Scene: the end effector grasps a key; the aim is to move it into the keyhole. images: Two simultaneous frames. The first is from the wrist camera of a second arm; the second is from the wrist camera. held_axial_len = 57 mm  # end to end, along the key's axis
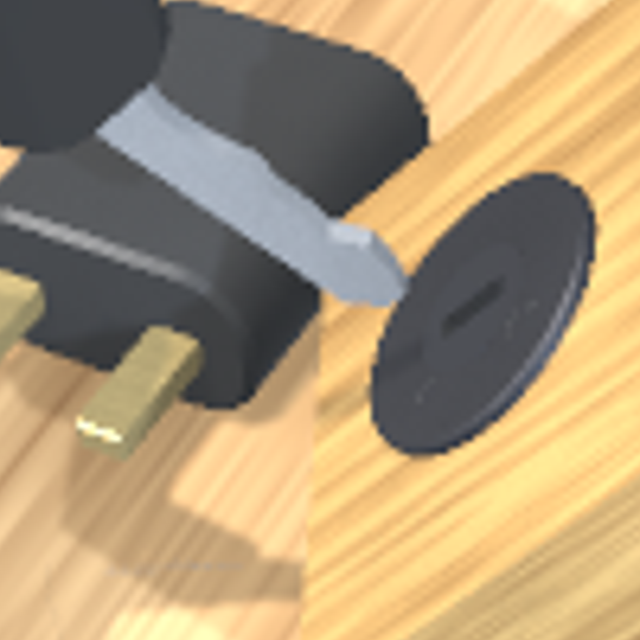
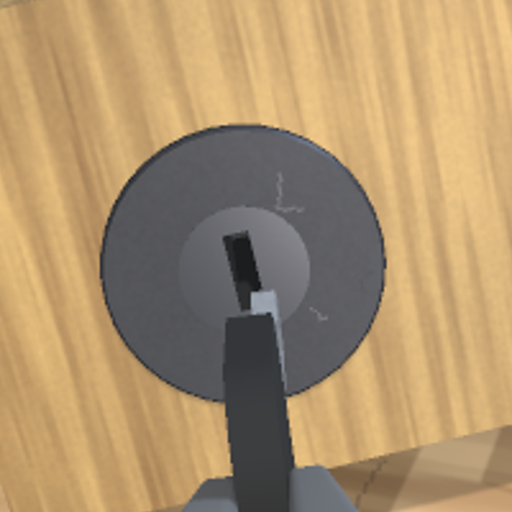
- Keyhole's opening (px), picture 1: [472, 307]
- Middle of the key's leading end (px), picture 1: [398, 291]
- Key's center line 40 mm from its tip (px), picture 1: [61, 58]
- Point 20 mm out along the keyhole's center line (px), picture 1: [313, 201]
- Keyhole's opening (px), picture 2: [244, 271]
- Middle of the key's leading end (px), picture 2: [266, 306]
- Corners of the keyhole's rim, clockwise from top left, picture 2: [222, 236], [247, 230], [266, 305], [241, 311]
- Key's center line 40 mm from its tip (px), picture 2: [270, 463]
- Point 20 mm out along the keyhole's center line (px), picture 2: [252, 325]
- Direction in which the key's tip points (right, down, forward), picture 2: [-0.05, -0.38, 0.92]
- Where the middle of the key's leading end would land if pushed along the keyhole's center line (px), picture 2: [262, 286]
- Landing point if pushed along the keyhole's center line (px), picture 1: [456, 330]

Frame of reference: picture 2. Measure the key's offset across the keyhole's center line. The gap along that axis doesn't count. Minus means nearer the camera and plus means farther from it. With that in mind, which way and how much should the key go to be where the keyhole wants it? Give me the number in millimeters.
-2.0 mm

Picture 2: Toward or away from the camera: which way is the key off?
Away from the camera

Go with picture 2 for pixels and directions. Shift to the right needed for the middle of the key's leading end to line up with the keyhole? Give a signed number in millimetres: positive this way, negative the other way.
-1.7

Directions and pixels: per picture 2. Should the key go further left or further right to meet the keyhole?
left

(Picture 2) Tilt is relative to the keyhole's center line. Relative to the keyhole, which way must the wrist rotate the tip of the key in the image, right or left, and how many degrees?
Left, 2.8 degrees

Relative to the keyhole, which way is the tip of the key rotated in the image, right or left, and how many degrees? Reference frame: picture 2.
Right, 2.8 degrees

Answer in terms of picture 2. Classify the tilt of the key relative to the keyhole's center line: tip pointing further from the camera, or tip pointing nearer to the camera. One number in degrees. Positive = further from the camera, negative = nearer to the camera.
-1.1

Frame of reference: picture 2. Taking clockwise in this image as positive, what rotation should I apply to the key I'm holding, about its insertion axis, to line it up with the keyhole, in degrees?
-5.6°

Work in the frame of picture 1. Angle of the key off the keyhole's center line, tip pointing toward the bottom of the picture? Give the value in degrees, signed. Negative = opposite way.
0.9

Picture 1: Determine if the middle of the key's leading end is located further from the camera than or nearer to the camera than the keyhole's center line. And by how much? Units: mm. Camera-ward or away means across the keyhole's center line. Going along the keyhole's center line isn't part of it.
0.0 mm
